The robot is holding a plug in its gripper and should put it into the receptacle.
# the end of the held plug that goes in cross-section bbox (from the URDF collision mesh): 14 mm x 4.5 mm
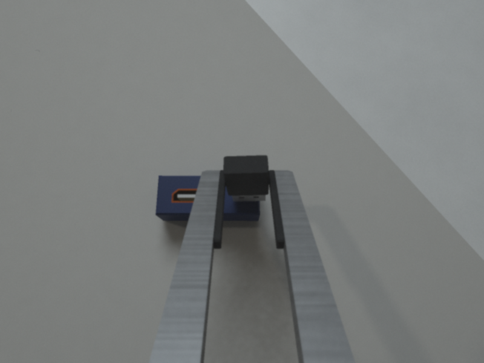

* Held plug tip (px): (249,196)
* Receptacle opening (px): (189,195)
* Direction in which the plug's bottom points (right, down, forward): [0.07, 0.45, 0.89]
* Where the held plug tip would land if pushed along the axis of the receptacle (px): (249,197)
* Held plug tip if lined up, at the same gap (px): (189,194)
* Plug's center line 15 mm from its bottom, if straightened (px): (250,187)
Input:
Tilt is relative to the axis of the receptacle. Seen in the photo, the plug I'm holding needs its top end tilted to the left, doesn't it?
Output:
No
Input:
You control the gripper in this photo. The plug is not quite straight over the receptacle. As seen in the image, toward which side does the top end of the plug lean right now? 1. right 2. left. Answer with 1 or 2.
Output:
2
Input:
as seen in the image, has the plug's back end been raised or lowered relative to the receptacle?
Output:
it's been raised.
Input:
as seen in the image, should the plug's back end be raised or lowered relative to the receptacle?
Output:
it should be lowered.
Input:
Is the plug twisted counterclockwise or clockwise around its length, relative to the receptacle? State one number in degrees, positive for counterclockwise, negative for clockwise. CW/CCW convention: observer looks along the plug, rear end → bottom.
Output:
0
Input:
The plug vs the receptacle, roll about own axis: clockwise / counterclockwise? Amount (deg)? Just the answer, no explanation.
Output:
0°
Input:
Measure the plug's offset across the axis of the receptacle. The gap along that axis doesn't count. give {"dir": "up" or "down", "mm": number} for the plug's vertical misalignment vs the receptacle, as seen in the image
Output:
{"dir": "down", "mm": 1.0}
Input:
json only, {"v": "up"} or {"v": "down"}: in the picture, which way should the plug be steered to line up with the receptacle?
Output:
{"v": "up"}
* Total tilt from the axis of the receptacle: 11°
